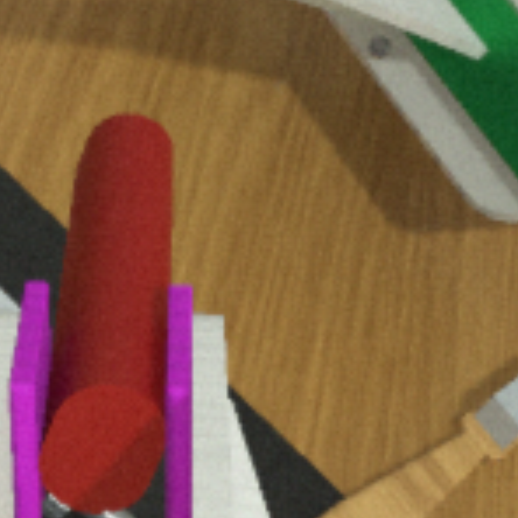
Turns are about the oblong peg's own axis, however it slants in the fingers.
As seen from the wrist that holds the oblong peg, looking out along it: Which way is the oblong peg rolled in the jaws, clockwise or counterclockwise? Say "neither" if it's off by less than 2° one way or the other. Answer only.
Clockwise
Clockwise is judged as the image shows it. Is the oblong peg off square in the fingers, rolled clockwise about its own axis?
Yes
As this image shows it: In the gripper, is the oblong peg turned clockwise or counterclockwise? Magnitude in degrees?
Clockwise, 20°
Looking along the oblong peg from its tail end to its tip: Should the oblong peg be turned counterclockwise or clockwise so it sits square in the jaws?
Counterclockwise
